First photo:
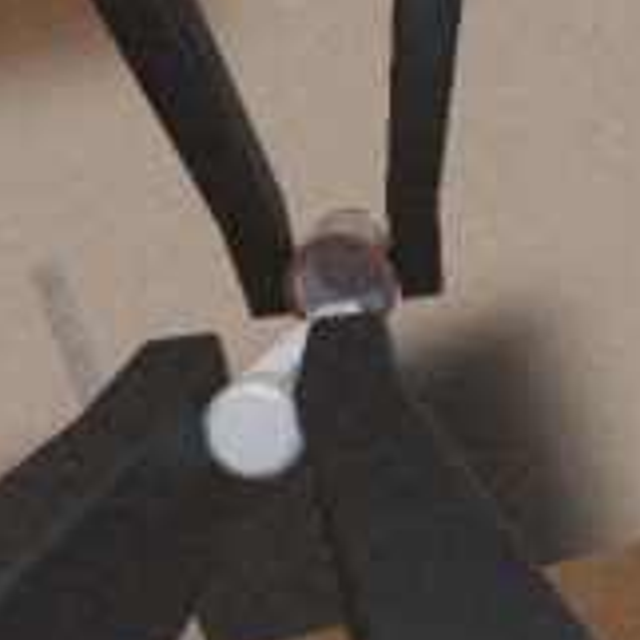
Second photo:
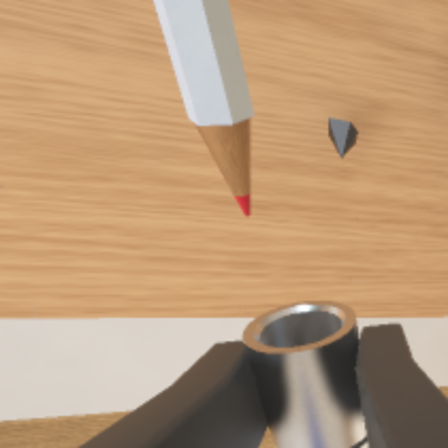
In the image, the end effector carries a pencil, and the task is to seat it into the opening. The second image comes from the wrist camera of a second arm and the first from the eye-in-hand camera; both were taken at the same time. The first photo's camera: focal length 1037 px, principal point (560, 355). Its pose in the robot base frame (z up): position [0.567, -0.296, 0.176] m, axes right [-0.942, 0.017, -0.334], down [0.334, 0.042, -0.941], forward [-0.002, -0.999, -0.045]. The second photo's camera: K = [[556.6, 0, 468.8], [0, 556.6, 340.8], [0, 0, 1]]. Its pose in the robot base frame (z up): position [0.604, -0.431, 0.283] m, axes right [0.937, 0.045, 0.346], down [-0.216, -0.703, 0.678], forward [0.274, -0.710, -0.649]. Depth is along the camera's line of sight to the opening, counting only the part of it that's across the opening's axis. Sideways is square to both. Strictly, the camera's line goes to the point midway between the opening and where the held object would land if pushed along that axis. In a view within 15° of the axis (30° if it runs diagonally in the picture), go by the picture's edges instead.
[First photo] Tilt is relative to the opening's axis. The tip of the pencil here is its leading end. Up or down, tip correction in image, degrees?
Up 7.1°
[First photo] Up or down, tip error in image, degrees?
Down 7.1°
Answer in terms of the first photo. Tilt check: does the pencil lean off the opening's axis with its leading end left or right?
right
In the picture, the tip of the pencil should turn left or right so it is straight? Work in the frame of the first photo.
left
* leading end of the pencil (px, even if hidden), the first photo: (355, 314)
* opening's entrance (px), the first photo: (341, 287)
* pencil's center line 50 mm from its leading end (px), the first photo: (309, 367)
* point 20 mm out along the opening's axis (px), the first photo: (331, 312)
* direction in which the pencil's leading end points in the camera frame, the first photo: [-0.07, -0.18, 0.98]
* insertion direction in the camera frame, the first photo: [-0.11, -0.30, 0.95]
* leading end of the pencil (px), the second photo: (247, 215)
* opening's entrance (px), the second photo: (300, 324)
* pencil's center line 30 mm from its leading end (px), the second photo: (198, 29)
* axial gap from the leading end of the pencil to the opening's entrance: 23.2 mm
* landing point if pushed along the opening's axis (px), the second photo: (276, 326)
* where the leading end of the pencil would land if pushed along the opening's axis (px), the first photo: (364, 284)
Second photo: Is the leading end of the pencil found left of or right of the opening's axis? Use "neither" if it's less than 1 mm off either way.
left
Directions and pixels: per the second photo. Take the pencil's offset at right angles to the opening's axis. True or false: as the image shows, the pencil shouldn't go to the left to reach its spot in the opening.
True
